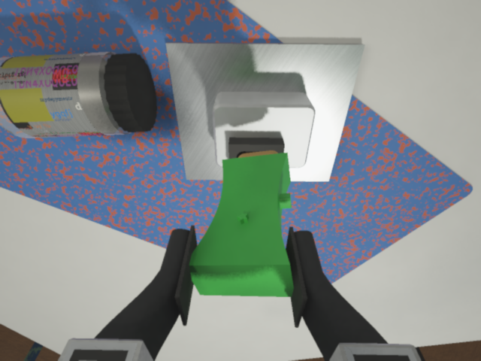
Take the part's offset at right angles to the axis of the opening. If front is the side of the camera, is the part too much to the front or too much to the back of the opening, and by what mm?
Too much to the front, 10 mm.
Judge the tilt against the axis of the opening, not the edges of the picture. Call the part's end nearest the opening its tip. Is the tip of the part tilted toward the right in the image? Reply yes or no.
yes
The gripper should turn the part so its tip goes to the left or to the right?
So the tip goes to the left.
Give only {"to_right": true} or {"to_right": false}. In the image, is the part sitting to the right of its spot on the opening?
{"to_right": true}
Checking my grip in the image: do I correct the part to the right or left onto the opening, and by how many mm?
Left, 2 mm
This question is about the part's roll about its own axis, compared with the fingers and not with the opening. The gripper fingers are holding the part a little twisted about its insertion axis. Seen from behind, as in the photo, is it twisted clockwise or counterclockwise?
Counterclockwise
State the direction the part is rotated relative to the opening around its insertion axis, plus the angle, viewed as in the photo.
counterclockwise, 12°
